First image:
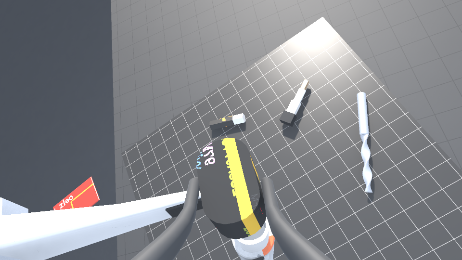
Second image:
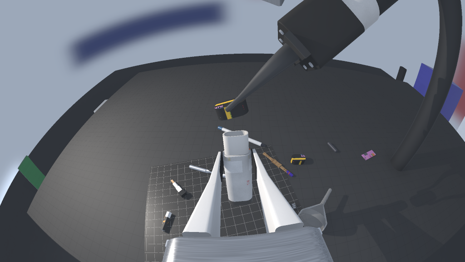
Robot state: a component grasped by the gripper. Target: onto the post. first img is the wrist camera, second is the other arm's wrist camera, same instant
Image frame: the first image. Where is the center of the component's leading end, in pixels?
(236, 195)
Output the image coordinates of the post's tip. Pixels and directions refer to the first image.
(245, 210)
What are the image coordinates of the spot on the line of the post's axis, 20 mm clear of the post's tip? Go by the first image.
(242, 196)
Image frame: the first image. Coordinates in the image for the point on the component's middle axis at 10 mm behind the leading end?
(229, 182)
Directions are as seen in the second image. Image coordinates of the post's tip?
(235, 133)
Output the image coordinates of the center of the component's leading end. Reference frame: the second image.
(233, 114)
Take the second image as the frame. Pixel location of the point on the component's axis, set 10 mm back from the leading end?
(230, 105)
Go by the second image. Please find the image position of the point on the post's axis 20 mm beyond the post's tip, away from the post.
(233, 116)
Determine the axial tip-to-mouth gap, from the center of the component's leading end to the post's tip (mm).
22.8 mm
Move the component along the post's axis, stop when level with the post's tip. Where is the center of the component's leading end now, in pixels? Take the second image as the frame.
(235, 134)
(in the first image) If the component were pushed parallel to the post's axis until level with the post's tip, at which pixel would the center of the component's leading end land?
(240, 211)
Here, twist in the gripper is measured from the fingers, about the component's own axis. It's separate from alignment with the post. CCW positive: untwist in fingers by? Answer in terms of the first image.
-11.0°
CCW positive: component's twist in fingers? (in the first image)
+11.0°
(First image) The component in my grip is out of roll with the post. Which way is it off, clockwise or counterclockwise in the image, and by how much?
Clockwise, by 2.8°.
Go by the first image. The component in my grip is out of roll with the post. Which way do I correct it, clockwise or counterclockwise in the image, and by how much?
Counterclockwise, by 2.8°.
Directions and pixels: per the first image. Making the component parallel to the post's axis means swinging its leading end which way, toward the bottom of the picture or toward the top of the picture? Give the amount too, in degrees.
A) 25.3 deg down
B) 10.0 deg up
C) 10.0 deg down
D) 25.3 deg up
B
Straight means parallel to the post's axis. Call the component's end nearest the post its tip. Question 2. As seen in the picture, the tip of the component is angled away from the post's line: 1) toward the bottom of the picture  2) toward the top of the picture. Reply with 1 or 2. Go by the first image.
1
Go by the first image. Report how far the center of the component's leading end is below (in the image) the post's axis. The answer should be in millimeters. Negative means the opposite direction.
0.2
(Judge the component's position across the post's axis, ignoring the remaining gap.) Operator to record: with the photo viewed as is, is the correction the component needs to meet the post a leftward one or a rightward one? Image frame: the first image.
Rightward
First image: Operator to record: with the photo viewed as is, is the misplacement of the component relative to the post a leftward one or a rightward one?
Leftward
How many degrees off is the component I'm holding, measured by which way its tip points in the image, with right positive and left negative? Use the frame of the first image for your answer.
9.0°
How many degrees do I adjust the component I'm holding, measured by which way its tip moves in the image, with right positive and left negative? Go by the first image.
-9.0°
